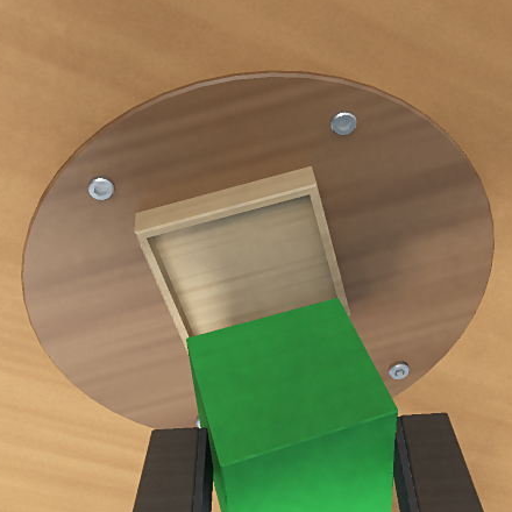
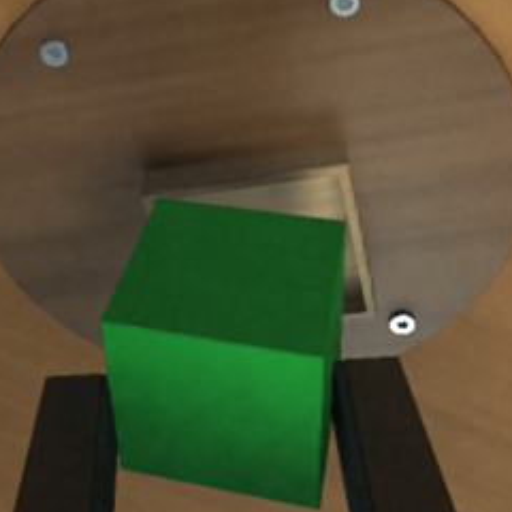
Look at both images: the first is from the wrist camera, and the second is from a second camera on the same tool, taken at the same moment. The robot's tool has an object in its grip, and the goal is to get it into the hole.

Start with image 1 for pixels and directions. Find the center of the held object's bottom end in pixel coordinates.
(267, 369)
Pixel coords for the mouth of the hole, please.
(249, 277)
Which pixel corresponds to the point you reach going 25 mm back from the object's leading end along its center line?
(314, 492)
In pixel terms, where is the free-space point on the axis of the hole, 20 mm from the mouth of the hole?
(259, 356)
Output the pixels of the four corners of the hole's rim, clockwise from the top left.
(146, 238), (309, 194), (341, 313), (195, 351)
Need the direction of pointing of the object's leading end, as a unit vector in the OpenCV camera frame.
[-0.30, -0.50, 0.81]
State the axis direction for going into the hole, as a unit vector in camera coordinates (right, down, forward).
[-0.12, -0.50, 0.86]
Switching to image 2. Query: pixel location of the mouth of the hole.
(263, 258)
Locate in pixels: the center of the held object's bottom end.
(251, 280)
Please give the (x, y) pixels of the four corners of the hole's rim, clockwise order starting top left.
(152, 201), (339, 174), (367, 312), (196, 332)
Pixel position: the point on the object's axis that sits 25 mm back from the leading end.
(212, 419)
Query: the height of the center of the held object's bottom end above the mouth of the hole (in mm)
14.5 mm
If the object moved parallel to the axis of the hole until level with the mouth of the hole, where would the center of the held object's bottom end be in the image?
(253, 215)
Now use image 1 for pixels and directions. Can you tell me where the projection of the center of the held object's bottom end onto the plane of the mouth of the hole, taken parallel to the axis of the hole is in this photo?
(260, 313)
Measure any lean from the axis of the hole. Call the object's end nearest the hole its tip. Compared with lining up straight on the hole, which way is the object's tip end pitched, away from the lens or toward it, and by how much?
Toward the lens, 2°
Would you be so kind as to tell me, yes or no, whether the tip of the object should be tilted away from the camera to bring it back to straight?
Yes
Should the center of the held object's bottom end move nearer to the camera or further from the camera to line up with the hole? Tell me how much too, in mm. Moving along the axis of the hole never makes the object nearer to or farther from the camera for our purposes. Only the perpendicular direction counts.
Nearer, 9.6 mm
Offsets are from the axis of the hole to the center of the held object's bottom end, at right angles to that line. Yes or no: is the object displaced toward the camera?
No
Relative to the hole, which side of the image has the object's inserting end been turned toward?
Left
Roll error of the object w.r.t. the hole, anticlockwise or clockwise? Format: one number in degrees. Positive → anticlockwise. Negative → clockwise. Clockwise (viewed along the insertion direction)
-10
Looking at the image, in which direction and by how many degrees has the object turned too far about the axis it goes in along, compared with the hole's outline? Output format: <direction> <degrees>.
clockwise 10
